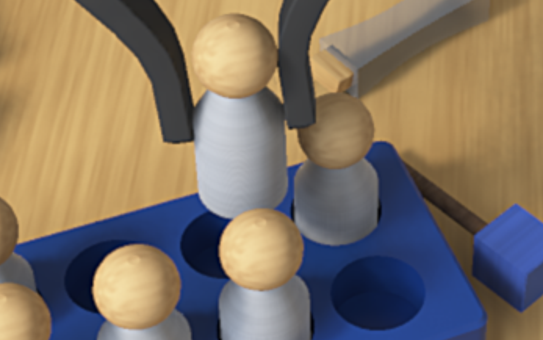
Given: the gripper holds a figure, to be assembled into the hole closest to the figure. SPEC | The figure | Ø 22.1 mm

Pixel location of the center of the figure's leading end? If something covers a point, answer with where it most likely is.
(243, 187)
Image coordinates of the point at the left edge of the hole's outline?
(180, 246)
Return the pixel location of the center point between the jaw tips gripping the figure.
(241, 125)
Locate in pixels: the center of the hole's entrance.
(227, 242)
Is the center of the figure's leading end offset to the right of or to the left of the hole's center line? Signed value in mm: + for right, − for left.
5
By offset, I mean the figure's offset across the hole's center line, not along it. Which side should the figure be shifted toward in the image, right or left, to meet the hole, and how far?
Left, 5 mm
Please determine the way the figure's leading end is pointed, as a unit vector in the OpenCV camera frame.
[-0.08, 0.72, 0.69]
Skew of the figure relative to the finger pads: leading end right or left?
left
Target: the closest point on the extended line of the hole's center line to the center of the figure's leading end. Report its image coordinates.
(222, 174)
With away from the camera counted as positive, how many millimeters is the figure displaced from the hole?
-5 mm
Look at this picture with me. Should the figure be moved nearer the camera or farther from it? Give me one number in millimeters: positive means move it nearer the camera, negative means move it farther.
-5 mm
